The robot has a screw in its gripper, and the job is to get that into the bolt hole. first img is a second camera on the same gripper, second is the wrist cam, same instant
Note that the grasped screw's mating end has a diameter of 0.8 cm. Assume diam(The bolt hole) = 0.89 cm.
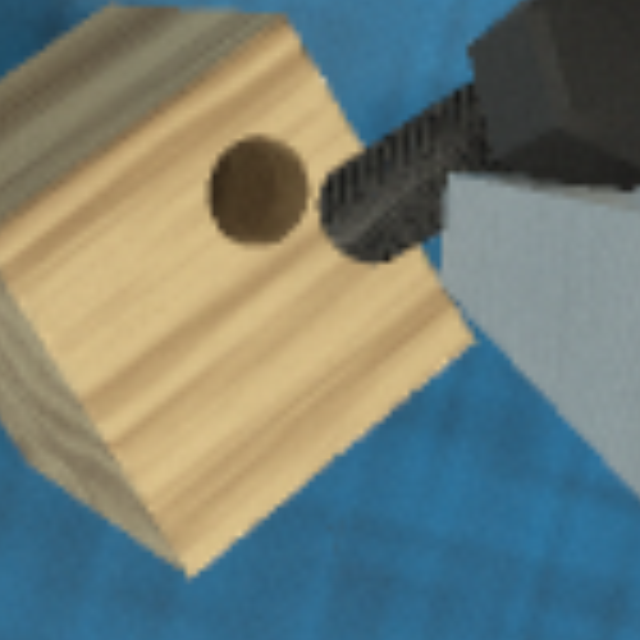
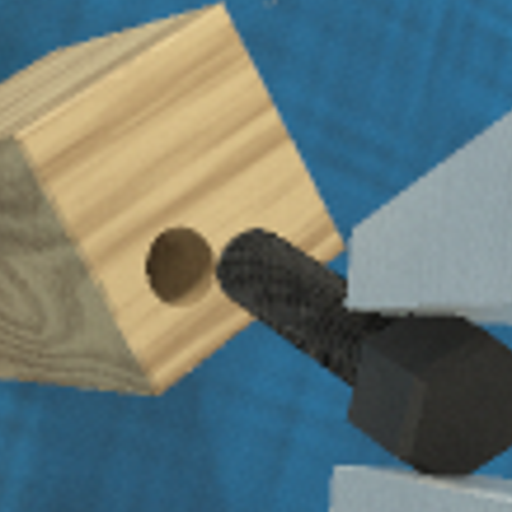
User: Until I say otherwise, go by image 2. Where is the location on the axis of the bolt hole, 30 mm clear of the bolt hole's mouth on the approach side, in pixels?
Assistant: (357, 263)
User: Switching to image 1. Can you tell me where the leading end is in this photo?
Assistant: (363, 213)
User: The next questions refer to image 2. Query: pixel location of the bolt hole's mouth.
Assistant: (181, 267)
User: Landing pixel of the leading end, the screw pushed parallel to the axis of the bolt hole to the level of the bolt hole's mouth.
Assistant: (169, 265)
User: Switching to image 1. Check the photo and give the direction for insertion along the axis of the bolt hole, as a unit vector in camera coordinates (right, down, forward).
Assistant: [-0.39, 0.04, 0.92]
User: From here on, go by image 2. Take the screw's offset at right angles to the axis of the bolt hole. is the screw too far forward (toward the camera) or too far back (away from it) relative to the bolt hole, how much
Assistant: too far forward, 2 mm
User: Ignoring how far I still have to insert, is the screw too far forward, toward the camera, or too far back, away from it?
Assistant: It's too far forward.
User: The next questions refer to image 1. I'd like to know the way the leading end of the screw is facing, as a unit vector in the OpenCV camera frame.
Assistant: [-0.39, 0.40, 0.83]
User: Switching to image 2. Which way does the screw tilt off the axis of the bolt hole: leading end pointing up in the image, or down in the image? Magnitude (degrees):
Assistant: Up, 21°
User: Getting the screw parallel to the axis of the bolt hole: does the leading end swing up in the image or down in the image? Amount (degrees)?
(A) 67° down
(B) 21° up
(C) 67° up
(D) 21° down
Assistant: D
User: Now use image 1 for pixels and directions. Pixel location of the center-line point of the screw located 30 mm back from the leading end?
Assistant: (588, 82)
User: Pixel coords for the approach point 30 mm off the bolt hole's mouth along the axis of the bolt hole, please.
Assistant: (450, 237)
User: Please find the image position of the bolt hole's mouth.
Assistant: (259, 191)
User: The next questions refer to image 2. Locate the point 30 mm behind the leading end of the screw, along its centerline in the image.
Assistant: (434, 389)
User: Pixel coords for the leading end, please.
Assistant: (248, 263)
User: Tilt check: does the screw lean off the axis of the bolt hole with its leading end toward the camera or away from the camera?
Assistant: Away
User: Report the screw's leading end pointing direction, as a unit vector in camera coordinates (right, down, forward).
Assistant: [-0.46, -0.34, 0.82]
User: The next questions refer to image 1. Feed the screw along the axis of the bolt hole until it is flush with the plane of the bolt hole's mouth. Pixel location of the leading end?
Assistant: (276, 192)
